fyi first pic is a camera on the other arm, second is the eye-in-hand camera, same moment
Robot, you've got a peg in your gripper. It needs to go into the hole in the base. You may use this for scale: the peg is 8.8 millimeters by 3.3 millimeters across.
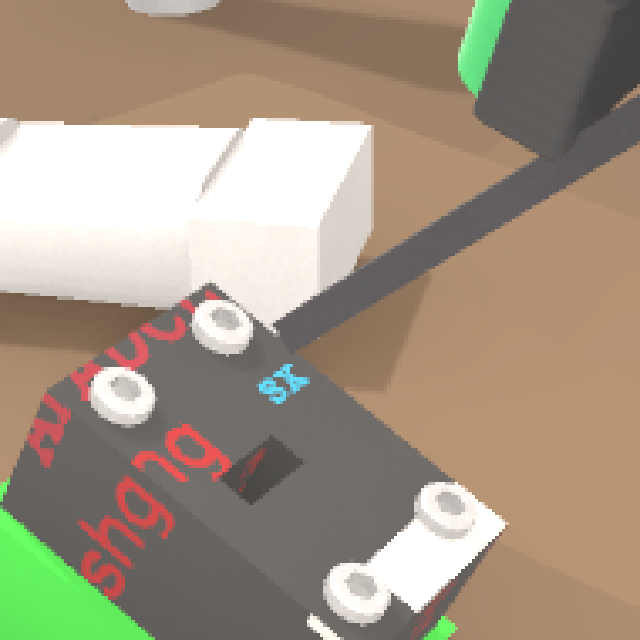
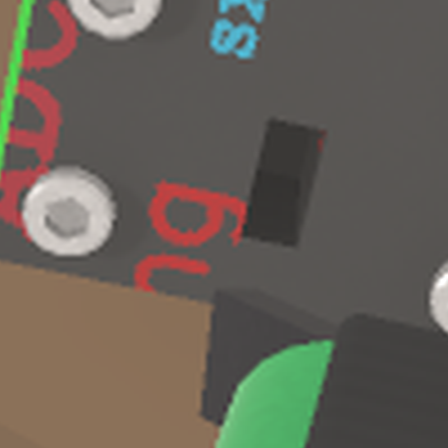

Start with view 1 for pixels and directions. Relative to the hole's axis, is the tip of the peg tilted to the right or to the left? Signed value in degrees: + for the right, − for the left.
-28

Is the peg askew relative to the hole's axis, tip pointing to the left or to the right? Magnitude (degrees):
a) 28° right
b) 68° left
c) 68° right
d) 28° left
d

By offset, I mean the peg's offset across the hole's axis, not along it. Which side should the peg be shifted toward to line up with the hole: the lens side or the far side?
the far side

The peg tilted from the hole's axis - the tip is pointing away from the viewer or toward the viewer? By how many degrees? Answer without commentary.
Toward, 12°

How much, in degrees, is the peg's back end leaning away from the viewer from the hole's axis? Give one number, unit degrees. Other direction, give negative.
+12

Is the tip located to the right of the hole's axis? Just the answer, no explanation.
No

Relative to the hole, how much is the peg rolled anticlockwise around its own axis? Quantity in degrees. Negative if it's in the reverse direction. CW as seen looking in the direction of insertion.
+2

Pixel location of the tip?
[297, 328]

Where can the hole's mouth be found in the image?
[261, 469]

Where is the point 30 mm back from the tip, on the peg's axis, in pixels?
[569, 160]

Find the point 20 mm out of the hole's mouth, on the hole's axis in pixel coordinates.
[336, 333]

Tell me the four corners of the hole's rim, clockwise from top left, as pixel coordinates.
[217, 477], [272, 435], [304, 462], [251, 505]

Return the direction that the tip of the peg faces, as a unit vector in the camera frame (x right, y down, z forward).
[-0.77, 0.40, 0.49]

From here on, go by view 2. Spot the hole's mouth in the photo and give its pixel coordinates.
[283, 184]

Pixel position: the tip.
[229, 352]

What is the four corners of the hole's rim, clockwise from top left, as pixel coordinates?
[268, 117], [327, 131], [297, 248], [239, 236]

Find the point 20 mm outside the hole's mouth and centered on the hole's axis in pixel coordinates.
[278, 300]

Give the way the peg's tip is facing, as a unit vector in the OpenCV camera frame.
[-0.56, -0.19, 0.81]

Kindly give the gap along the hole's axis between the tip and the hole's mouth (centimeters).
2.10 cm

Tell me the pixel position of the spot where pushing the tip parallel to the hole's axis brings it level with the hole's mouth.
[240, 225]

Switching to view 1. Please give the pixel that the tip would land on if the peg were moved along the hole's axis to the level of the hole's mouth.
[221, 472]
